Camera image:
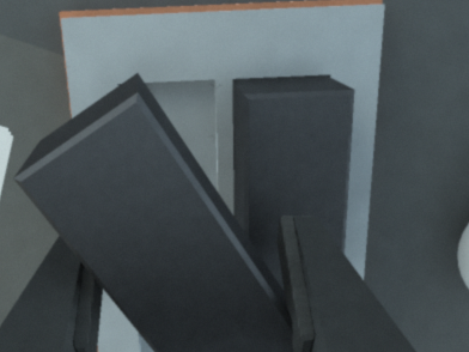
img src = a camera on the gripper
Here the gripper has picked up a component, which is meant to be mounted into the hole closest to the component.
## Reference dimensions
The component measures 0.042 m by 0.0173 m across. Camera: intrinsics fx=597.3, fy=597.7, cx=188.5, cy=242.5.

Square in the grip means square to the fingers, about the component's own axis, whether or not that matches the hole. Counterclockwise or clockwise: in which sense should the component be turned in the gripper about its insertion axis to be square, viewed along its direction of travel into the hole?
Clockwise

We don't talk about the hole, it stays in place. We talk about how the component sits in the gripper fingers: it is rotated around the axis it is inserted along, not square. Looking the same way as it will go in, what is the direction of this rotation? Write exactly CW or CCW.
CCW

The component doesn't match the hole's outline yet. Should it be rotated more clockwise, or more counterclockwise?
It should be rotated more clockwise.

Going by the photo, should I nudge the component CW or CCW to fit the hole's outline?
Nudge it 31° CW.

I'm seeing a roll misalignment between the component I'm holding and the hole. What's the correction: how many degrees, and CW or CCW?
31° CW

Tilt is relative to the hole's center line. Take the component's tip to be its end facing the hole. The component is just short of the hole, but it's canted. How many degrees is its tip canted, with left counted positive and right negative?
+4°

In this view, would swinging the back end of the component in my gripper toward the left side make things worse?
No

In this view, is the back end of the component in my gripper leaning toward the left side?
No

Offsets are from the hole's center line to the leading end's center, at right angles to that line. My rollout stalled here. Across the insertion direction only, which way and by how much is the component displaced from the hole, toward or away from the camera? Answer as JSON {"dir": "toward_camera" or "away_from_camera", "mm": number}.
{"dir": "toward_camera", "mm": 3.3}

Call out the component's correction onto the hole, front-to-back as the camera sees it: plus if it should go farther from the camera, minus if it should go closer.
+3.3 mm

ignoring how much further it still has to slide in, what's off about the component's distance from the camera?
it's too close
